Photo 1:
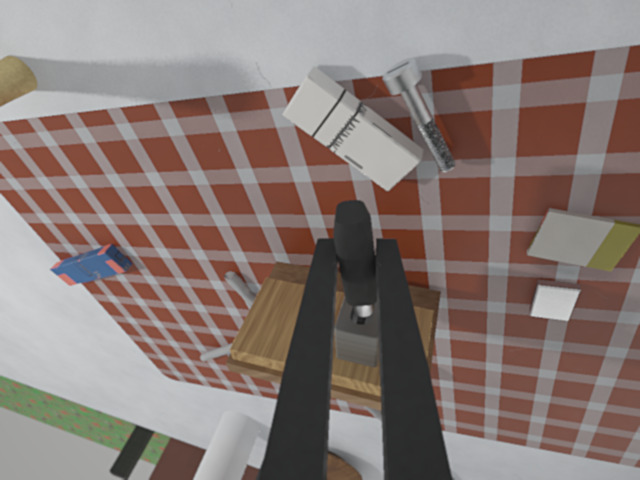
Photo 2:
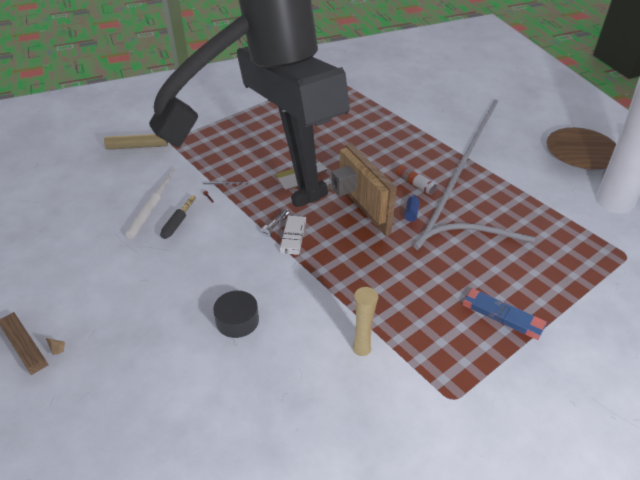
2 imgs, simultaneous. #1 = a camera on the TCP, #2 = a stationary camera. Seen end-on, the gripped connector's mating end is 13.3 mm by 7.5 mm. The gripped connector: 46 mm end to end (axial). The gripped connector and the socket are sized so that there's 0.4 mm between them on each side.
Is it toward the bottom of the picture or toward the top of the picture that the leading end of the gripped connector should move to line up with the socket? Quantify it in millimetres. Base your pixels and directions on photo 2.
down, 0.7 mm
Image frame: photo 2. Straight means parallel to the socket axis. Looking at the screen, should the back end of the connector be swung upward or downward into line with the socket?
upward
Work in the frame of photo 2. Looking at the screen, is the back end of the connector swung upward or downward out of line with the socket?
downward
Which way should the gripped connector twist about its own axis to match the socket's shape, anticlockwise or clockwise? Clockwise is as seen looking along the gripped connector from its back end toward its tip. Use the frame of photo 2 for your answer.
clockwise
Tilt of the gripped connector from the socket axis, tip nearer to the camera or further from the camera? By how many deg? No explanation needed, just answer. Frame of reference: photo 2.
further, 4°
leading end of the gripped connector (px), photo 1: (363, 303)
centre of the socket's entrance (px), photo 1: (362, 310)
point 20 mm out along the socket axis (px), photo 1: (362, 277)
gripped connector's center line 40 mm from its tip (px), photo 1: (352, 226)
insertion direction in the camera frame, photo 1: [0.07, 0.71, 0.70]
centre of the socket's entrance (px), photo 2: (335, 184)
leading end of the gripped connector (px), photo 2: (330, 184)
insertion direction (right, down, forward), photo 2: [0.88, -0.33, 0.34]
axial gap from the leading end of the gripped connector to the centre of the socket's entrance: 5.2 mm
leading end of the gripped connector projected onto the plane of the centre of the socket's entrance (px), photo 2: (334, 183)
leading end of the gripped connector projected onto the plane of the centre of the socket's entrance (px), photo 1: (363, 311)
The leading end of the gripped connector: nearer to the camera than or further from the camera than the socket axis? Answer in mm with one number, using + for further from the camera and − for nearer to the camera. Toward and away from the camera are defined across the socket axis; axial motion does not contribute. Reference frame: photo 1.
-0.6
